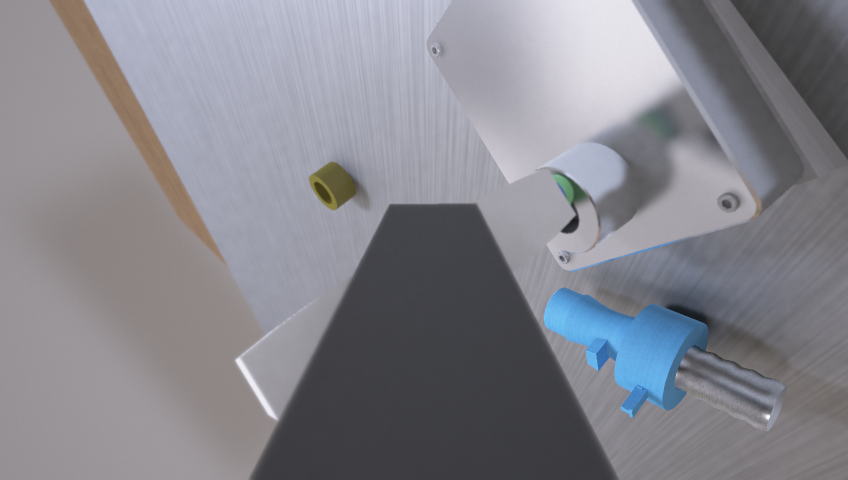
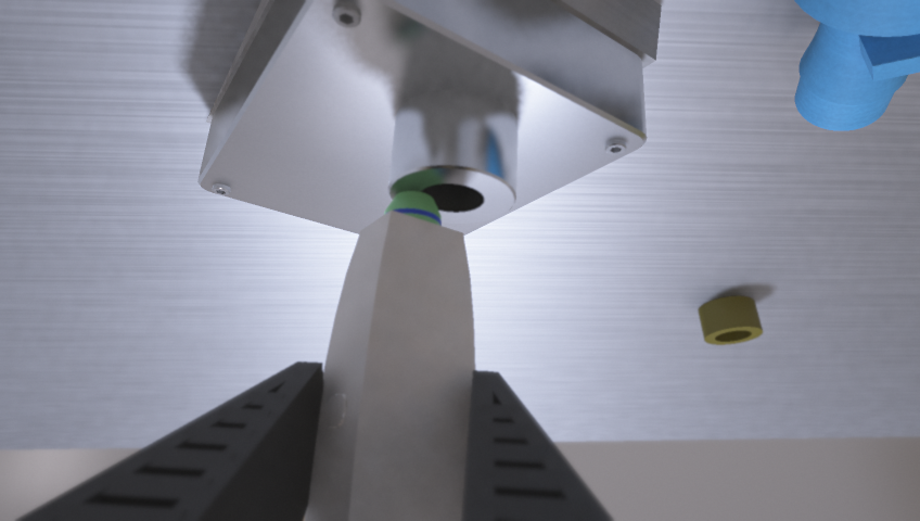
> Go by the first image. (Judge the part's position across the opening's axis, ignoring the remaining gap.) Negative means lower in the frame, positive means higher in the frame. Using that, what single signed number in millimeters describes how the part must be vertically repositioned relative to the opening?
-4.3 mm
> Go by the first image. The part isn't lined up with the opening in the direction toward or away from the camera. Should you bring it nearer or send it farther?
Farther
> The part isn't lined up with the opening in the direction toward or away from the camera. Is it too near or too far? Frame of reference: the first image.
Too near
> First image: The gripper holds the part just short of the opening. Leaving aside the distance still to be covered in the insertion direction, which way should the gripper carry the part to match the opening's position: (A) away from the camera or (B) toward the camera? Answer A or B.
A
